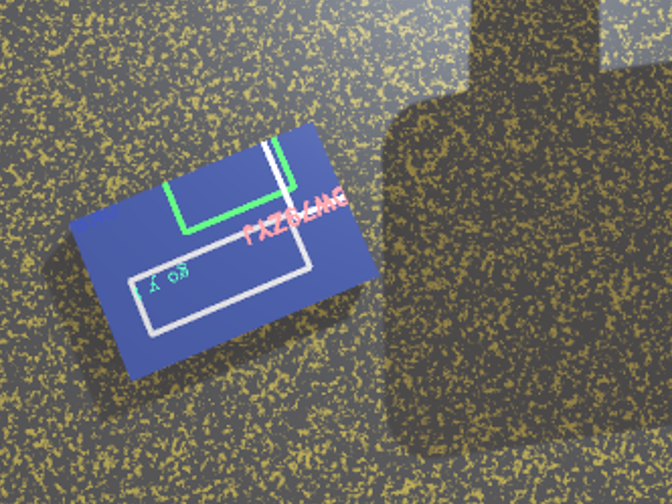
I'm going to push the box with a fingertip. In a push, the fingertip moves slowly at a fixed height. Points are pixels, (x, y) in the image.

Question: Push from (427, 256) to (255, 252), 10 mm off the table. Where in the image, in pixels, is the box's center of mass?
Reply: (223, 250)

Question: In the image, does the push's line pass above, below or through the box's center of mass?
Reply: Through it

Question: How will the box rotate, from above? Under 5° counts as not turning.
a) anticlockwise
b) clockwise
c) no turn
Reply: c
